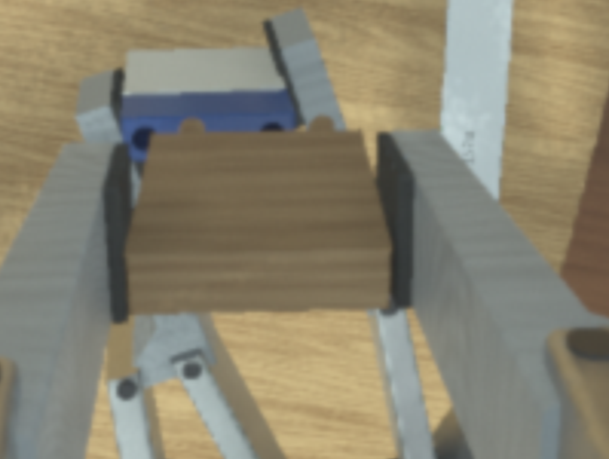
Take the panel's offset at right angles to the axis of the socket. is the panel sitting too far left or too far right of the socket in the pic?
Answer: too far right
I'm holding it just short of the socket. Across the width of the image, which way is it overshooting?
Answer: To the right.
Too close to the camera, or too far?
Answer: Too close.
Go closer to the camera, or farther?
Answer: Farther.
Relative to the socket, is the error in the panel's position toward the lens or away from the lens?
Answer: Toward the lens
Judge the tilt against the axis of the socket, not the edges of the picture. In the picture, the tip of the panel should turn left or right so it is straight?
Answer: left
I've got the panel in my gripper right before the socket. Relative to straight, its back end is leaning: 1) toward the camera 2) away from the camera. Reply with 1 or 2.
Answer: 2
